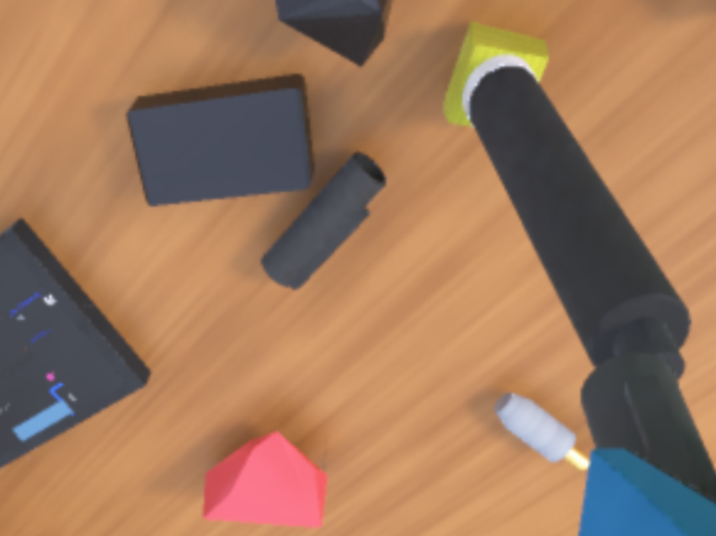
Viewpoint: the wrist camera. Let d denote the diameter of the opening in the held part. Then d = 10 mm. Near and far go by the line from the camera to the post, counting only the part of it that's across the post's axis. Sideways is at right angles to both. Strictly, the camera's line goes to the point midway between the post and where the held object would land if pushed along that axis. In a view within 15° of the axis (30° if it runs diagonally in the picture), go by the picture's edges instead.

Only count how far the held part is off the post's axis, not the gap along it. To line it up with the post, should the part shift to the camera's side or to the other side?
the other side

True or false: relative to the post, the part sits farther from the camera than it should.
False

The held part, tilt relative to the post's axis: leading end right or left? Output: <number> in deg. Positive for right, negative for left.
+4

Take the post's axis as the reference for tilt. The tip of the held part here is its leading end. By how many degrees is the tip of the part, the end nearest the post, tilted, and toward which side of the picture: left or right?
4° to the right

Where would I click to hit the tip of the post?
(672, 396)

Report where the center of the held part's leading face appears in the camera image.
(625, 387)

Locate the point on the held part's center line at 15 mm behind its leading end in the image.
(651, 456)

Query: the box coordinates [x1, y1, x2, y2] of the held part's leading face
[579, 351, 671, 421]

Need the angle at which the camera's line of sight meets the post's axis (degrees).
45°

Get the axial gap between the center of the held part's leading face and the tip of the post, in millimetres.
12 mm

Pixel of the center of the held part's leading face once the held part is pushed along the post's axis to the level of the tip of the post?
(601, 341)

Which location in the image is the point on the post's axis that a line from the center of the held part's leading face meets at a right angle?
(699, 443)
